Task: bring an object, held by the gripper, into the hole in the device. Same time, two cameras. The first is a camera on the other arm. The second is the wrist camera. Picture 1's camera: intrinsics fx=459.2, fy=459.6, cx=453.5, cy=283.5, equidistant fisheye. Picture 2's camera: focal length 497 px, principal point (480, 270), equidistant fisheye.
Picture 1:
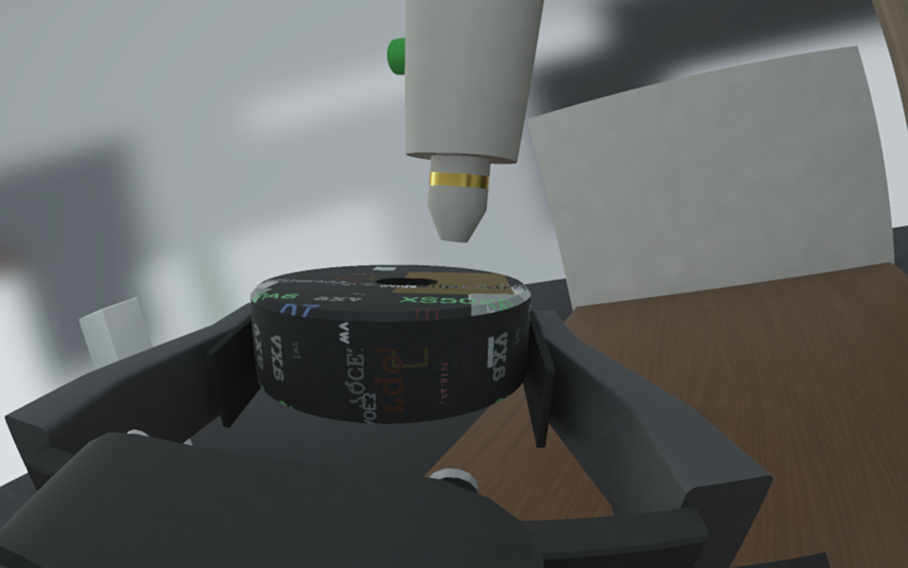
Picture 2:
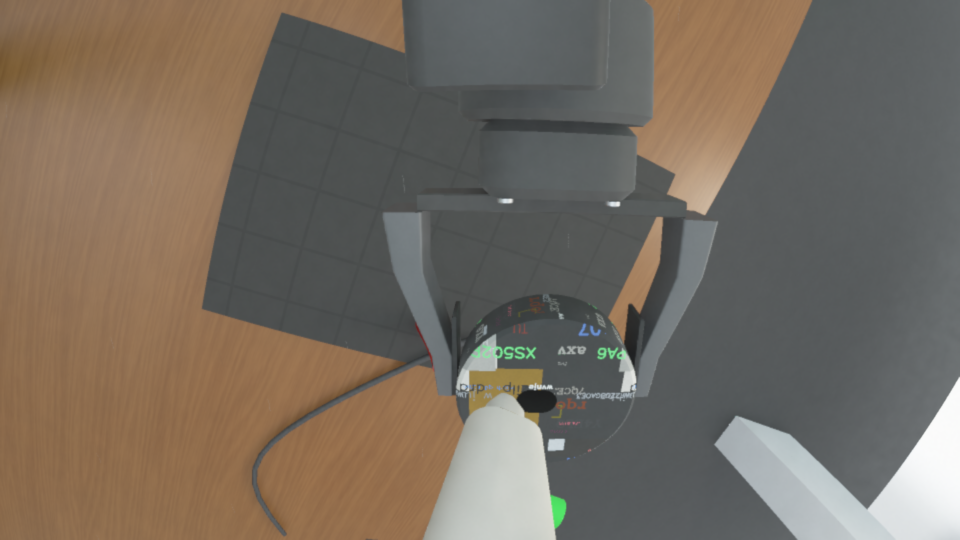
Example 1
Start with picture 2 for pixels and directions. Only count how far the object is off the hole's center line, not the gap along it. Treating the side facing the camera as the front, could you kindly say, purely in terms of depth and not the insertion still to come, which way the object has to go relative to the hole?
Toward the back
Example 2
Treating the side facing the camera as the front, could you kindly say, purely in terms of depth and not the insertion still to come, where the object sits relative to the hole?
In front of it
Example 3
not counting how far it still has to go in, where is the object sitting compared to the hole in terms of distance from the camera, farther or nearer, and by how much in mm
nearer, 10 mm
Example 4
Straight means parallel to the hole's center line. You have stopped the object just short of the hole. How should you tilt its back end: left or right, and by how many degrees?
Right, 4°
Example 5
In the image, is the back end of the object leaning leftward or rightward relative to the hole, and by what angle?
Leftward, 4°
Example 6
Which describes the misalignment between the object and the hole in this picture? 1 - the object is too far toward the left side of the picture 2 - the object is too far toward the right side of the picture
1
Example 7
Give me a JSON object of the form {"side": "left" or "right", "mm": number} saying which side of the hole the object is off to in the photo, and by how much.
{"side": "left", "mm": 10}
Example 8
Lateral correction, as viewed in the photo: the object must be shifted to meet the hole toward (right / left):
Right
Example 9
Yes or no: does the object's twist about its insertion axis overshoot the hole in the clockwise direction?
Yes
